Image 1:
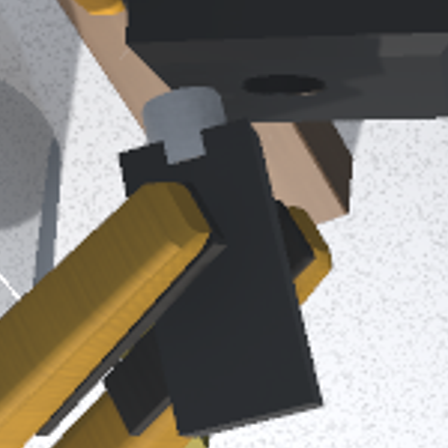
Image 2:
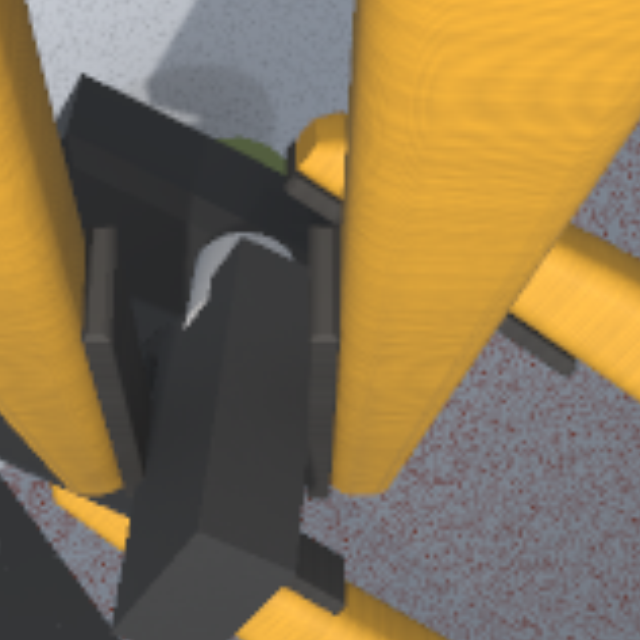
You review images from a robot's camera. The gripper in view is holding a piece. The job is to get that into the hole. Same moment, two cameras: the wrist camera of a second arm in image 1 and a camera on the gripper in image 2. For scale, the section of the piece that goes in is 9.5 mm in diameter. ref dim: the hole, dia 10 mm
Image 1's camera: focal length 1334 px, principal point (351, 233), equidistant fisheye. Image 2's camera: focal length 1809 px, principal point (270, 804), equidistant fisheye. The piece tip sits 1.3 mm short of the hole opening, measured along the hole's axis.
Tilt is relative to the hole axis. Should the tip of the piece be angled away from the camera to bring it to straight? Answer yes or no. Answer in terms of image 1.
no
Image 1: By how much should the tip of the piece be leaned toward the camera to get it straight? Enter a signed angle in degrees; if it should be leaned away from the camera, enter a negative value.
5.7°
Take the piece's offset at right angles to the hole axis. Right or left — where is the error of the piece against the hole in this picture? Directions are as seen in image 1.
Left
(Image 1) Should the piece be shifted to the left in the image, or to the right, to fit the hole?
It should be shifted to the right.
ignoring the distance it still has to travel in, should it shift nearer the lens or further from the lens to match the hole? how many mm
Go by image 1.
nearer the lens, 3 mm
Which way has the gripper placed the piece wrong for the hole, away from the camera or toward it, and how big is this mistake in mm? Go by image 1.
Away from the camera, 3 mm.
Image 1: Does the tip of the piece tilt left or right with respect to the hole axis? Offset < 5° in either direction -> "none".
left
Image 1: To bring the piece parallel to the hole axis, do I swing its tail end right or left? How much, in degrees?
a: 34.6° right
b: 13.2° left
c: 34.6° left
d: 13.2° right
b
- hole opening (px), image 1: (284, 85)
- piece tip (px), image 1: (180, 101)
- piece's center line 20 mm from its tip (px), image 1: (216, 263)
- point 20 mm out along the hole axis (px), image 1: (282, 257)
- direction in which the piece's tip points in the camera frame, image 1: [-0.24, -0.95, 0.20]
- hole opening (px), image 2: (192, 367)
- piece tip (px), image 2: (247, 269)
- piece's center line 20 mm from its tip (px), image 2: (224, 429)
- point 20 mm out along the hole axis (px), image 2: (181, 488)
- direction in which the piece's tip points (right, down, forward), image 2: [0.09, -0.85, 0.51]
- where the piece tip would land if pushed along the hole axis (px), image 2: (248, 263)
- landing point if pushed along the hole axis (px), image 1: (180, 91)
